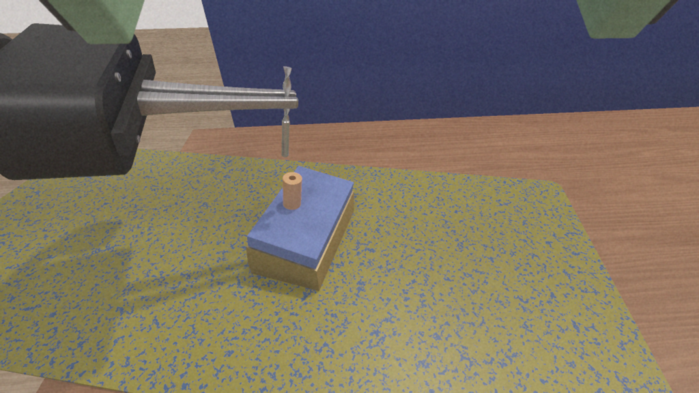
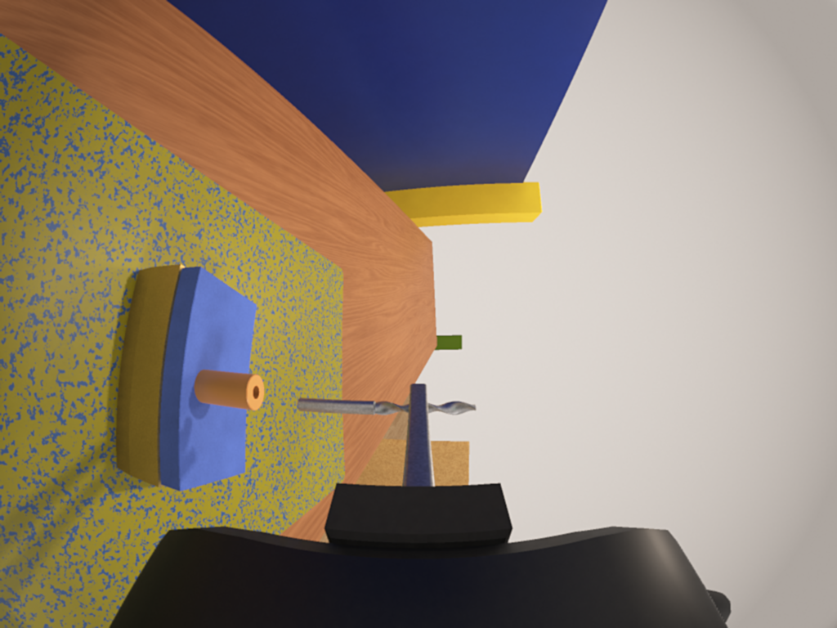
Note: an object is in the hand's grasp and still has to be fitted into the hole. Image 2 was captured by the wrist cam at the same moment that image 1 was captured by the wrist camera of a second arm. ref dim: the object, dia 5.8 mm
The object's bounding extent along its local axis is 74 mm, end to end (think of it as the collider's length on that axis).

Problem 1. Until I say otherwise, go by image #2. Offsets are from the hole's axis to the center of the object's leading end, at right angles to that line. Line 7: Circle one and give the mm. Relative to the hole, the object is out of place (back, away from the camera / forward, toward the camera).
Forward, toward the camera, 5.5 mm

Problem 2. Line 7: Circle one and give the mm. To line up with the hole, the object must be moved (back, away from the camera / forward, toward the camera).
Back, away from the camera, 5.5 mm

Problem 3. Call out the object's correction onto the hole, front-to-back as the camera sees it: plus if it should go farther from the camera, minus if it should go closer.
+5.5 mm

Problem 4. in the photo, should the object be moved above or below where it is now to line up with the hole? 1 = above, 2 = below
1

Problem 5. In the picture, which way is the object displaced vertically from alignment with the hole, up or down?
Down

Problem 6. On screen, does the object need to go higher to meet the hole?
Yes
